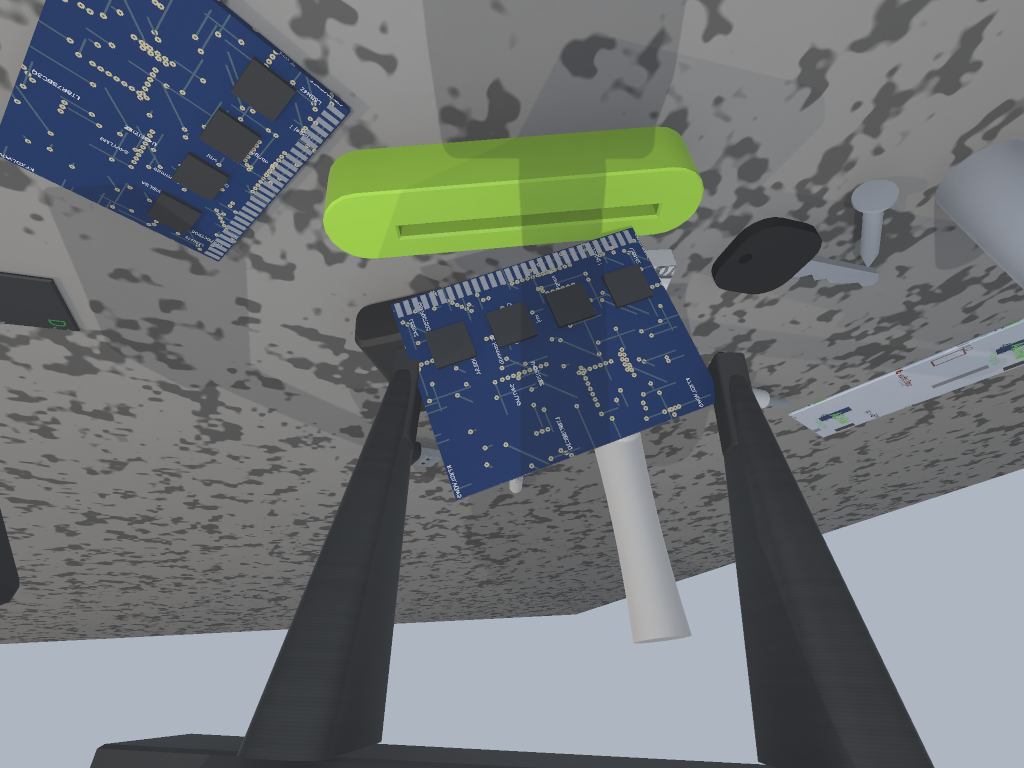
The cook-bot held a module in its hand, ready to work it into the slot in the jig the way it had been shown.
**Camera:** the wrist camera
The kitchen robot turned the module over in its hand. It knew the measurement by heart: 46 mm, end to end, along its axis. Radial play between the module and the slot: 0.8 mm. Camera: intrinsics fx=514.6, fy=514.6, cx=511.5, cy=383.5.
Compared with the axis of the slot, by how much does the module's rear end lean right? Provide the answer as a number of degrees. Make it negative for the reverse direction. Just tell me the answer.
13
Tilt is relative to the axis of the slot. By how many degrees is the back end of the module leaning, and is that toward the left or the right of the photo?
13°, toward the right.
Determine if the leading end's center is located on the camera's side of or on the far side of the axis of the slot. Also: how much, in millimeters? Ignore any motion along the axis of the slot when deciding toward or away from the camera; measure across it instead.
far side, 4 mm
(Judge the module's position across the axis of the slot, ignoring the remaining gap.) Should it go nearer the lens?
Yes
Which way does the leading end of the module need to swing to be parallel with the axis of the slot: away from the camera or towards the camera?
away
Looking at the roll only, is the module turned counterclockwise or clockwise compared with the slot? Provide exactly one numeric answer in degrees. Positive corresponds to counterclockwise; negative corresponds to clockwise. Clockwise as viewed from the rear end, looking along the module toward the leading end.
1
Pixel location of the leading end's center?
[515, 265]
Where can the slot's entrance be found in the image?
[530, 221]
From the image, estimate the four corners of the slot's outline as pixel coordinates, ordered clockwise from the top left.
[398, 227], [659, 205], [656, 216], [400, 238]
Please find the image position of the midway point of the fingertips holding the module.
[565, 357]
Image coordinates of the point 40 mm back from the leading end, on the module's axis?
[583, 423]
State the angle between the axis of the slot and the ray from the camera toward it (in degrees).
42°
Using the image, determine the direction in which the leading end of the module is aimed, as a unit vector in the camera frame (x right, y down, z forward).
[-0.35, -0.89, 0.30]
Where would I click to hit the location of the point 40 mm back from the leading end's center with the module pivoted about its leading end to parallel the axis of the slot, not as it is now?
[537, 419]
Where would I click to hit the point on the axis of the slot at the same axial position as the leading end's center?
[535, 250]
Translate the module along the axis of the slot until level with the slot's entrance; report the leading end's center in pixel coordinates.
[511, 237]
